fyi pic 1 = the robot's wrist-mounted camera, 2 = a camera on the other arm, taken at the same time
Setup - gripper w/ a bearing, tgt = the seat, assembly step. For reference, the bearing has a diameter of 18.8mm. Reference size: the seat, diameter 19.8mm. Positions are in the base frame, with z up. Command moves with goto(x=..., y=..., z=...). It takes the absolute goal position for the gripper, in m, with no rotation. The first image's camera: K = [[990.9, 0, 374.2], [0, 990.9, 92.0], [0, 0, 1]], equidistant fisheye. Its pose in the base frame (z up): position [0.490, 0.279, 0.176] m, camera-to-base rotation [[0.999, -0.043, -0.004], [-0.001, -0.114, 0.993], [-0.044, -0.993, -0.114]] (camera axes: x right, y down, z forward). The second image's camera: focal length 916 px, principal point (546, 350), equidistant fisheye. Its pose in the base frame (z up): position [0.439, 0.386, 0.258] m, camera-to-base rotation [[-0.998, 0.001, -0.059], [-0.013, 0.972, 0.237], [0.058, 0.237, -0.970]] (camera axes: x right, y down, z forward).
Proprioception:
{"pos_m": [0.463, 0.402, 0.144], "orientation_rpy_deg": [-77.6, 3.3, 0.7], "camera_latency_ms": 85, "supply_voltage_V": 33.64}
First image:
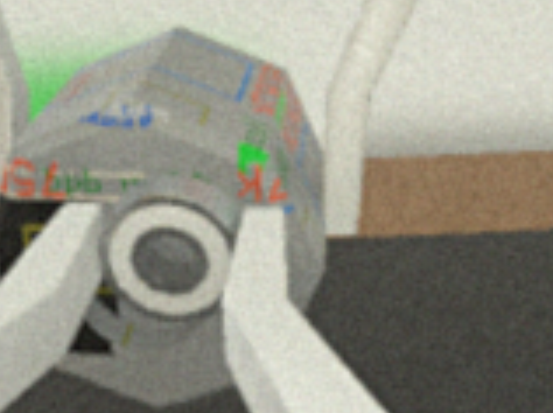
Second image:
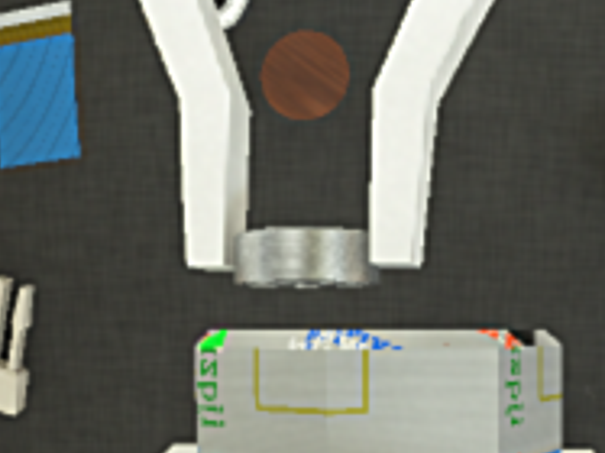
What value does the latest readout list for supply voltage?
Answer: 33.64 V
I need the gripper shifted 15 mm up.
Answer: goto(x=0.463, y=0.402, z=0.159)
